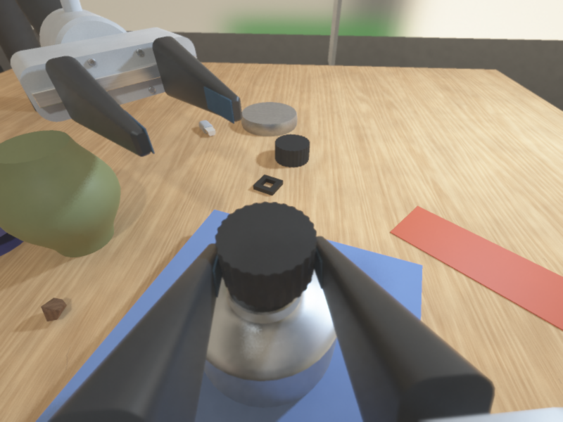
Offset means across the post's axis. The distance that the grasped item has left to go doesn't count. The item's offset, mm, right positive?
2.3 mm
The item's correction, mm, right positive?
-2.3 mm
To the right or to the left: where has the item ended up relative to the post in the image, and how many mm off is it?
To the right, 2.3 mm
